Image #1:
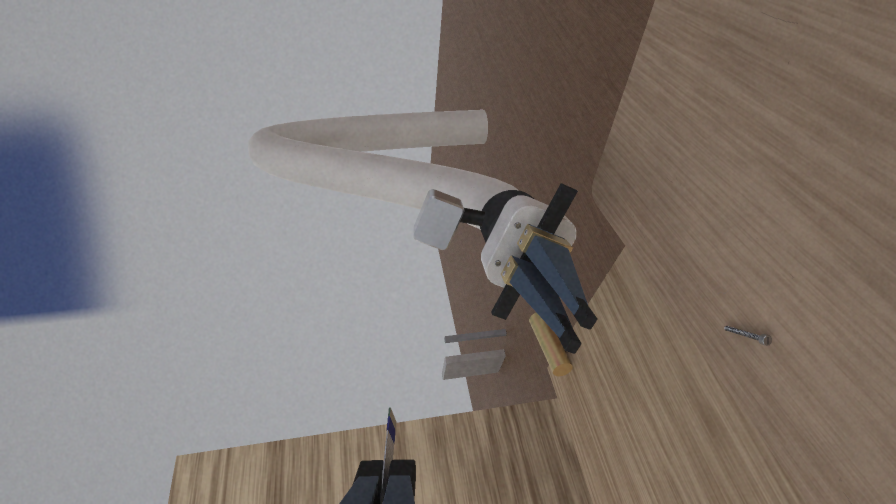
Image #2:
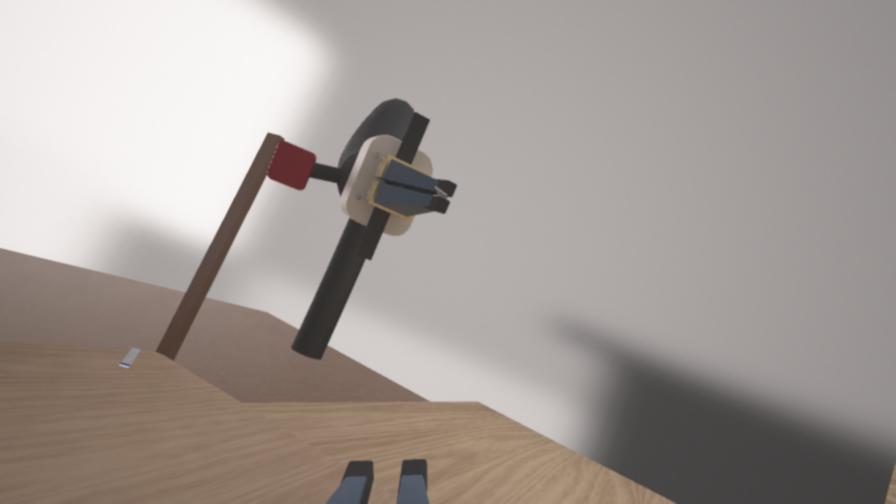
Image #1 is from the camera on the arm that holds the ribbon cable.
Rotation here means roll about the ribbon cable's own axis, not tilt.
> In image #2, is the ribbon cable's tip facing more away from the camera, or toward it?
Toward
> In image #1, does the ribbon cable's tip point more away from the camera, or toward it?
Away
